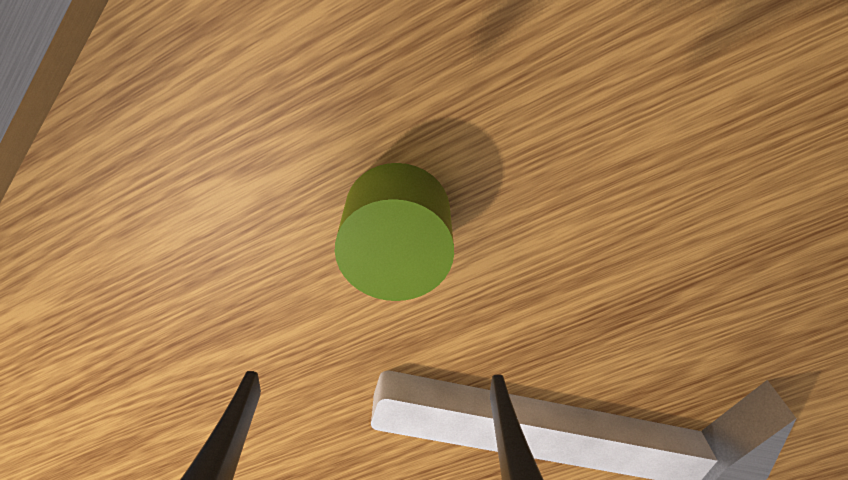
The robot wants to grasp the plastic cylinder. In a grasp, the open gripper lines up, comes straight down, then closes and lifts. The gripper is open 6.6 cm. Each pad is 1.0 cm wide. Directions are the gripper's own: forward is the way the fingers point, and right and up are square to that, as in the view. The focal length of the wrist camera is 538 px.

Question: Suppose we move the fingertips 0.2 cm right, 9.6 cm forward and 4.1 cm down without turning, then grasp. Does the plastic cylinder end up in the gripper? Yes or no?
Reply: No

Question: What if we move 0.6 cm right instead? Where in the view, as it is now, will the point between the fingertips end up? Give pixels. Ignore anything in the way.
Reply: [396, 383]

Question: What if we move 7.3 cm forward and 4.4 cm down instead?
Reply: [389, 334]

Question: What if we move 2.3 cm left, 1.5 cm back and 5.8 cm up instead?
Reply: [253, 231]

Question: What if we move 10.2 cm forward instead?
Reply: [391, 215]
